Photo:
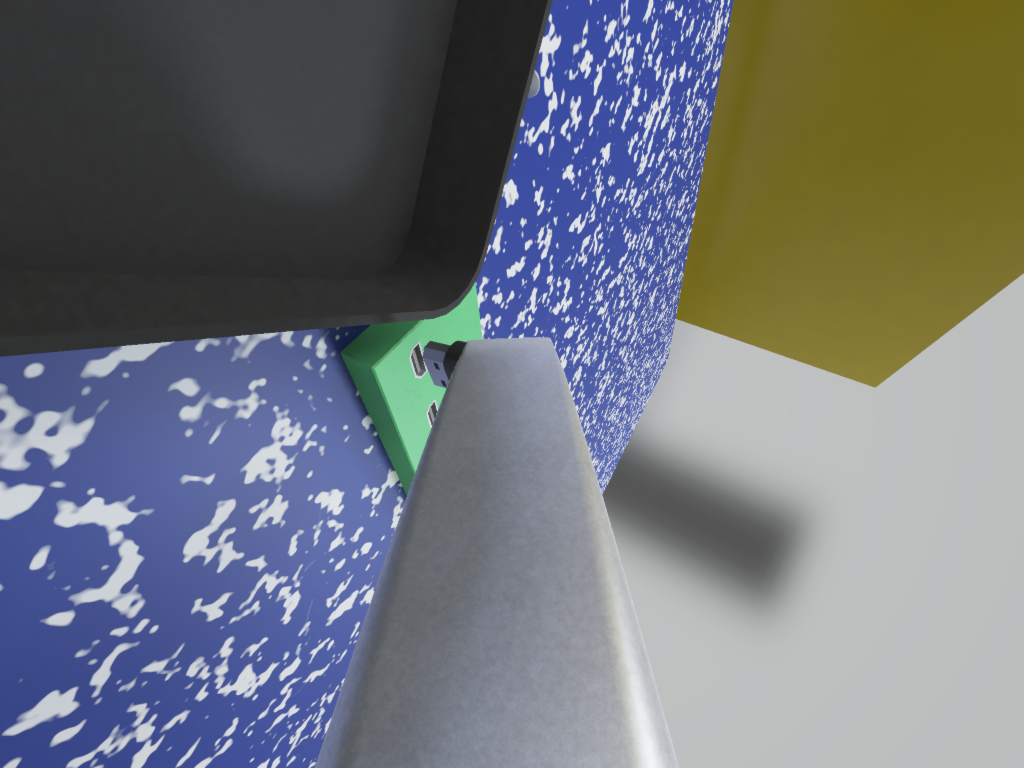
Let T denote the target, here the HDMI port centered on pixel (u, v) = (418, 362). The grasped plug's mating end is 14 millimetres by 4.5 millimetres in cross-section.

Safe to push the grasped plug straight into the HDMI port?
No. Tilt the grasped plug's back end 8° down in the image and 9° farther from the camera, pivoting on its tip. Move the grasped plug 0.9 mm down in the image and 35.4 mm farther from the camera. Then slide it straight in.

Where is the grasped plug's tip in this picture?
[432, 366]

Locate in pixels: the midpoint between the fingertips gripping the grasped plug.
[511, 381]

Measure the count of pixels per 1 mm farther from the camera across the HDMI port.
1.5

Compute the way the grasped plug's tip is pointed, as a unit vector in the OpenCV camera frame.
[-0.84, -0.22, 0.49]

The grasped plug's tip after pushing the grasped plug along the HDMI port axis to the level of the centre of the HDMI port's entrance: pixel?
[358, 331]
